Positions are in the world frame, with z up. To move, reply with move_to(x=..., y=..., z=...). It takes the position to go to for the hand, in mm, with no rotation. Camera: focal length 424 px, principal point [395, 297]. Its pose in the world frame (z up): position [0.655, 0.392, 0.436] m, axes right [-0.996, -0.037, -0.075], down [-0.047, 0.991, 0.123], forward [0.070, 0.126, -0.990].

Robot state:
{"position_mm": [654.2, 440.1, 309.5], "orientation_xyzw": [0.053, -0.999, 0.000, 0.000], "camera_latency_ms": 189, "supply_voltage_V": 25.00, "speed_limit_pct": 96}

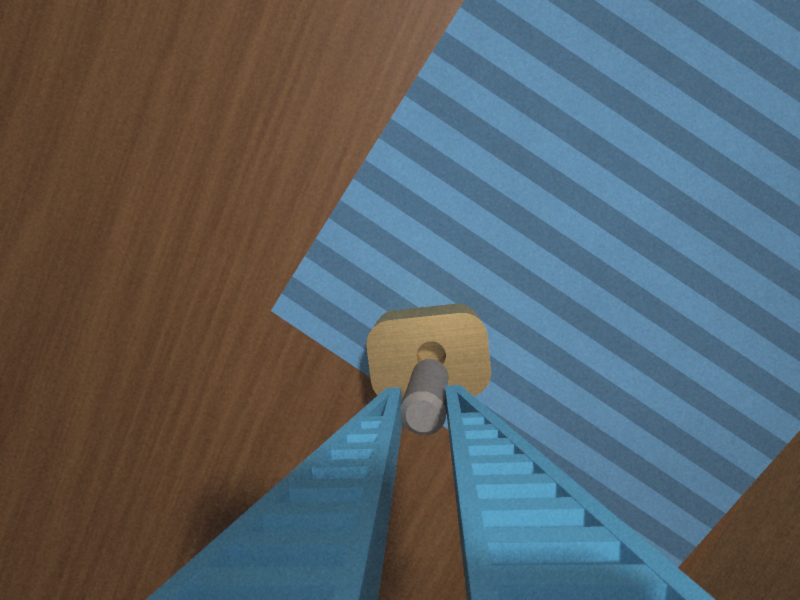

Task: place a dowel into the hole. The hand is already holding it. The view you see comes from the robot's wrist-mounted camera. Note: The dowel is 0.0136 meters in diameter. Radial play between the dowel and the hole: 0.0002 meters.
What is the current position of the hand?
[654.2, 440.1, 309.5]

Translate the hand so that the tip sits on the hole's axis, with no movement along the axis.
move_to(x=653.3, y=443.9, z=309.5)

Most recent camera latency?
189 ms
